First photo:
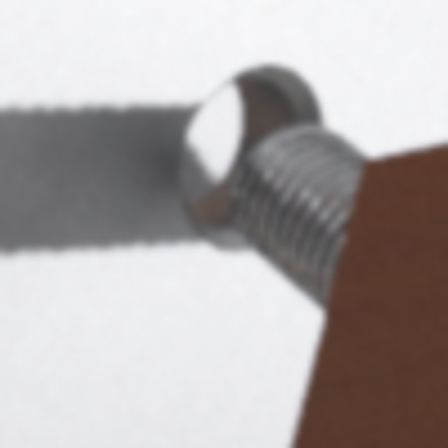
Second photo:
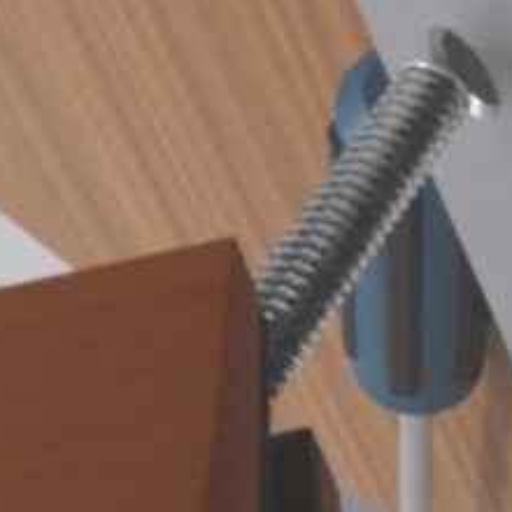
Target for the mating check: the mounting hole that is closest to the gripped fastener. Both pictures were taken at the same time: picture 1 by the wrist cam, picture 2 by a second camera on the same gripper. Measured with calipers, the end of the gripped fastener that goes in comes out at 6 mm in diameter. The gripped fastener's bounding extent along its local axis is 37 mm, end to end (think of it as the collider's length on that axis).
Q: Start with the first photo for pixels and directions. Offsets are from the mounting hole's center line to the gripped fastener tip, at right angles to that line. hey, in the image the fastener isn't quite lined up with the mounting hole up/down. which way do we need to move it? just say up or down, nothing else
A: up
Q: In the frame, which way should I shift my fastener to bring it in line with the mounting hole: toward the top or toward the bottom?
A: top
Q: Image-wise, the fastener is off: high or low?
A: Low
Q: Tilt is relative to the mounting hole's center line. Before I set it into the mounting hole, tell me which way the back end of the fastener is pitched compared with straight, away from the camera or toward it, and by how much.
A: Toward the camera by 18°
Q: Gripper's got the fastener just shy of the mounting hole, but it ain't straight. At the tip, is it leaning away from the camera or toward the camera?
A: Away
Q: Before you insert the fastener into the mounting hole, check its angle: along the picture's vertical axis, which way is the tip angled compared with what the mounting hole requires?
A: Up
